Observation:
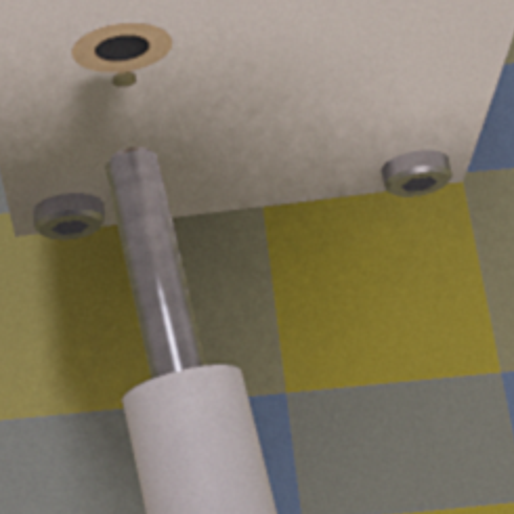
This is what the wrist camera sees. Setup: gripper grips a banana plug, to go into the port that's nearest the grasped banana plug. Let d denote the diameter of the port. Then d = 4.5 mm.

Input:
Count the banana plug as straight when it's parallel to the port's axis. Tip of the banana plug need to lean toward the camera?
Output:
No

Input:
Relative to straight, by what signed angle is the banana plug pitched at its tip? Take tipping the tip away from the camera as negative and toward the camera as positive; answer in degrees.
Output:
+2.0°

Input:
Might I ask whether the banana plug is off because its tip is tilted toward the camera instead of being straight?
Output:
Yes

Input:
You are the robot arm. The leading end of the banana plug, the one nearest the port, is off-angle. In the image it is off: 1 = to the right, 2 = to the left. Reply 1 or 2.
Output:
2

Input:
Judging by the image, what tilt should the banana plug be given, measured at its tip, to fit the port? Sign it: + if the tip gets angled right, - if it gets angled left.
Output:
5.6°
